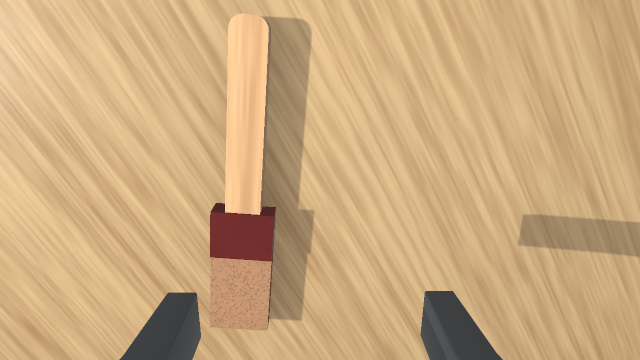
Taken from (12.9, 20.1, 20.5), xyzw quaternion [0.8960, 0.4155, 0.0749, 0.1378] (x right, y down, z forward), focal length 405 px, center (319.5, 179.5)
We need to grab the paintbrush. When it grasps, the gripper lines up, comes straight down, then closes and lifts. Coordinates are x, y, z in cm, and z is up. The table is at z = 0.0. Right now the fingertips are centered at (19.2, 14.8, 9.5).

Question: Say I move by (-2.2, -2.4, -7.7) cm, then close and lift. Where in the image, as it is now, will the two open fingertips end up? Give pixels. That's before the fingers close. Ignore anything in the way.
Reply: (173, 217) and (317, 217)

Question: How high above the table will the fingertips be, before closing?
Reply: 1.8 cm

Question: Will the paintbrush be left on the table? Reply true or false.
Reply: true

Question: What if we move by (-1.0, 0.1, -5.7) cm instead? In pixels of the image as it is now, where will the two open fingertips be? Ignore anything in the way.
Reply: (219, 219) and (379, 219)

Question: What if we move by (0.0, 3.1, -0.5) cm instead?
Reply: (272, 251) and (495, 250)

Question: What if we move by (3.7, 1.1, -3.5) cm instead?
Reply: (303, 304) and (472, 303)

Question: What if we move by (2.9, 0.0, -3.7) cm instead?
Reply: (270, 304) and (439, 303)

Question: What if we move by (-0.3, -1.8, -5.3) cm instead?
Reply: (197, 260) and (357, 259)

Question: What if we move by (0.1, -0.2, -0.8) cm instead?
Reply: (203, 307) and (413, 306)

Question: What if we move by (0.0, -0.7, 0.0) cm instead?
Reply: (183, 326) and (404, 324)
